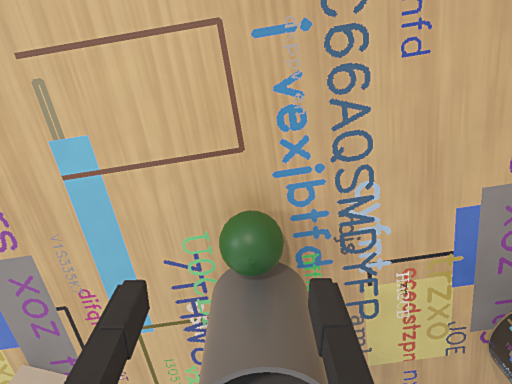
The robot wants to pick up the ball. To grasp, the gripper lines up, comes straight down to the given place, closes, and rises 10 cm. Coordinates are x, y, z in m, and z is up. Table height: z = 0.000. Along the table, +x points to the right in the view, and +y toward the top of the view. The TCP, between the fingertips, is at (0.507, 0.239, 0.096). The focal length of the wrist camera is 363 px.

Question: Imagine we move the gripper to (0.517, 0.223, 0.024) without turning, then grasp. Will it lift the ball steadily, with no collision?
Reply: Yes

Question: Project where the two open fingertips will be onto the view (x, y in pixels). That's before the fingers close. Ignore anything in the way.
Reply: (194, 244) and (304, 243)

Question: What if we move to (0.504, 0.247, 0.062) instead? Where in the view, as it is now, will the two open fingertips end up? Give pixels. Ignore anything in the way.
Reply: (157, 241) and (293, 240)

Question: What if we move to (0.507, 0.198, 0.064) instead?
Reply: (170, 317) and (296, 316)

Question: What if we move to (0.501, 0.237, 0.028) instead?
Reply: (167, 228) and (282, 228)

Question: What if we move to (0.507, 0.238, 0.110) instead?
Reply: (140, 317) and (313, 315)

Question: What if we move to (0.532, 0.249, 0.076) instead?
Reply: (207, 252) and (353, 251)

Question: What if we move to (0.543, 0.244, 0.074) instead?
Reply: (230, 257) and (372, 256)

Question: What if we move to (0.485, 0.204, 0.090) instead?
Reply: (114, 345) and (258, 343)

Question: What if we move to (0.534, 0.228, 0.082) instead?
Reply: (212, 294) and (356, 293)
